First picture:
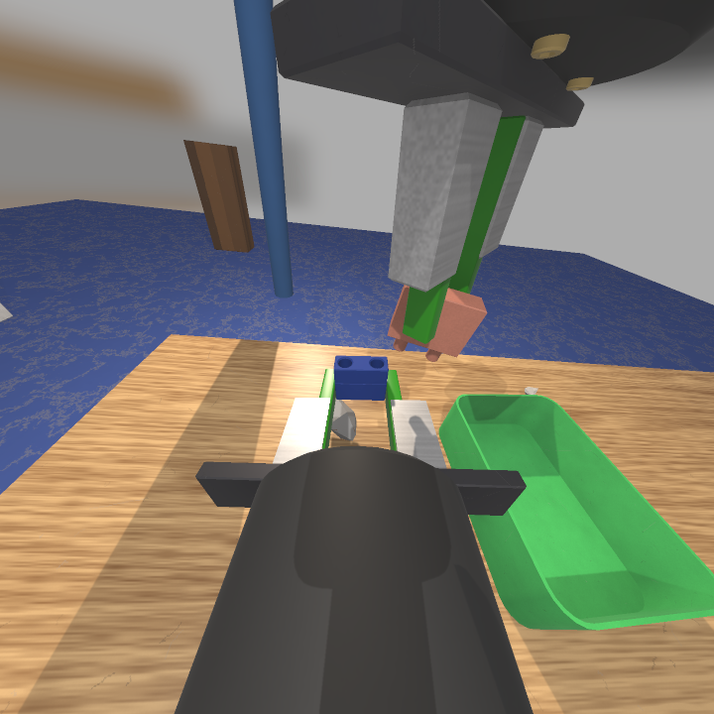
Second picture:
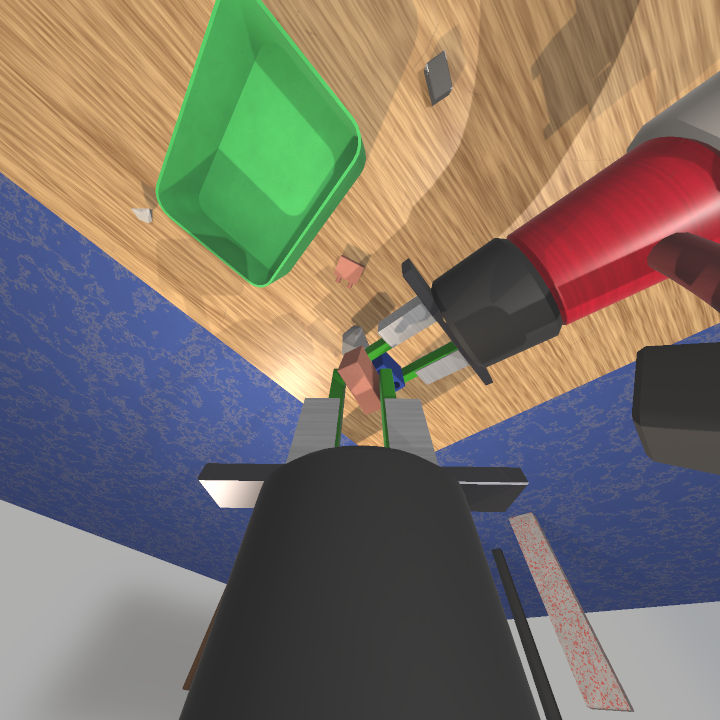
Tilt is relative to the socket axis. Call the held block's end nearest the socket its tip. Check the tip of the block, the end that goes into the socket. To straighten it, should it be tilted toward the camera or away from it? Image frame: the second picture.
Toward the camera
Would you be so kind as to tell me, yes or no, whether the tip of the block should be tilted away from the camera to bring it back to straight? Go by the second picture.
No
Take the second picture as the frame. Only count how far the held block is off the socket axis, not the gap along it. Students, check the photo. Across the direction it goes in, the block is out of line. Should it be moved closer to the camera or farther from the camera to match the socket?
Farther
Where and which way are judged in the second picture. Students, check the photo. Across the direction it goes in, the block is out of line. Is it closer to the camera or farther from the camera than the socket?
Closer
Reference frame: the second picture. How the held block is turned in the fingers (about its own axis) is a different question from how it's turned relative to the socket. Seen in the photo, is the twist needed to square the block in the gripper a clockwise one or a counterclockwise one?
It's a clockwise twist.
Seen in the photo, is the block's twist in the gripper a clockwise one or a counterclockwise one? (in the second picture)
It's a counterclockwise twist.
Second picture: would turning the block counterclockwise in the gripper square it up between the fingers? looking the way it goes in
no
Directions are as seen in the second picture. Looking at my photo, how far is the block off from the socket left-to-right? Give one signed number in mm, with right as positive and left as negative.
-14.7 mm
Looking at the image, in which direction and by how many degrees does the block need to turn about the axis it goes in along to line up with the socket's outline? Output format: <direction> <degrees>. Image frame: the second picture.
counterclockwise 12.1
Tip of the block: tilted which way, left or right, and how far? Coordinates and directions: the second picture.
4.8° to the right
